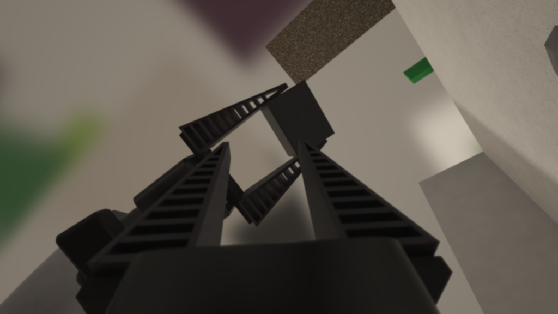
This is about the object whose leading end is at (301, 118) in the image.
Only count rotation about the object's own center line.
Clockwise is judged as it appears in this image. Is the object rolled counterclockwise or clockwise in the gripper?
clockwise

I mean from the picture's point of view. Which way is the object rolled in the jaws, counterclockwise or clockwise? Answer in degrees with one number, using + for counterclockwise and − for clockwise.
-5

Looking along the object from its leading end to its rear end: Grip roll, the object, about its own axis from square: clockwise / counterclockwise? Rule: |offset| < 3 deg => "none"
clockwise

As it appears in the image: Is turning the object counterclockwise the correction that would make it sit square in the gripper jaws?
yes

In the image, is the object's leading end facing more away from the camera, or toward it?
toward
